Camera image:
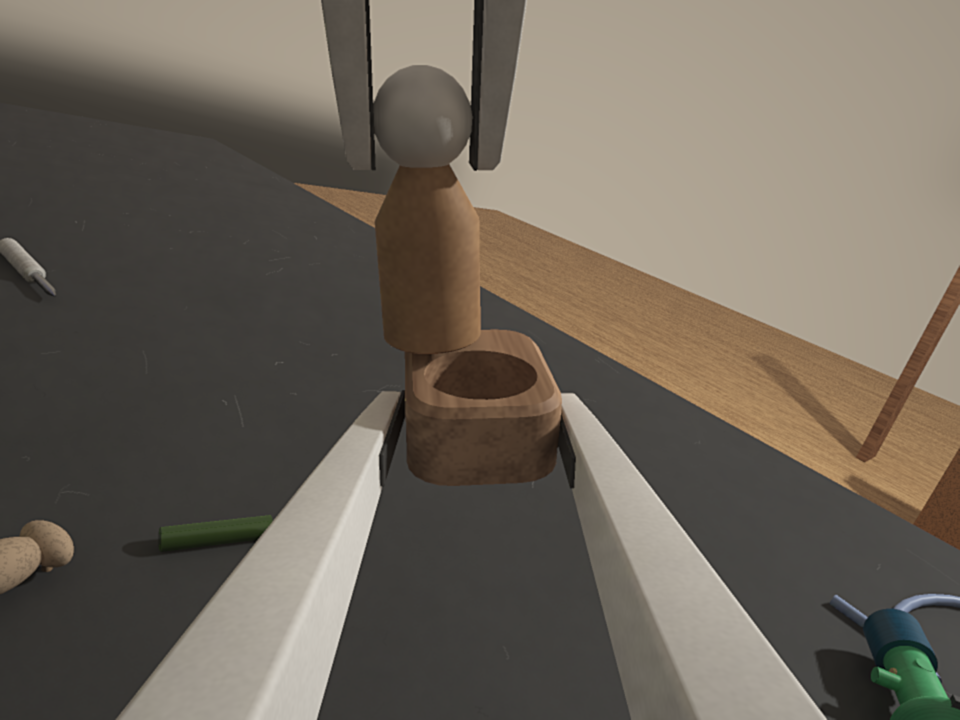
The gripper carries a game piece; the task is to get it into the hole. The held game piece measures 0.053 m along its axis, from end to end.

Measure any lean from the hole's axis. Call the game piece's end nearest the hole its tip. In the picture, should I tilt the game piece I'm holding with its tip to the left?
Yes

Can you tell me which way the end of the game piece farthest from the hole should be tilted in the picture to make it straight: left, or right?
Right

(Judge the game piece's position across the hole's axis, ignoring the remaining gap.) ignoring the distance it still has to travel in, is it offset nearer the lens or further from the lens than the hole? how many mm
further from the lens, 11.3 mm

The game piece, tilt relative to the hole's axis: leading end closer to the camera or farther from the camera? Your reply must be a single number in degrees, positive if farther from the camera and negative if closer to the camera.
0
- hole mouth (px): (480, 373)
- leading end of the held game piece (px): (432, 335)
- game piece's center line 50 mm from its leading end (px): (420, 82)
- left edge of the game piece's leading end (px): (386, 336)
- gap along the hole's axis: 3.5 mm
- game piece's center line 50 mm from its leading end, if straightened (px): (431, 82)
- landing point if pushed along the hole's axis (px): (432, 350)
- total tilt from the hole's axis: 2°
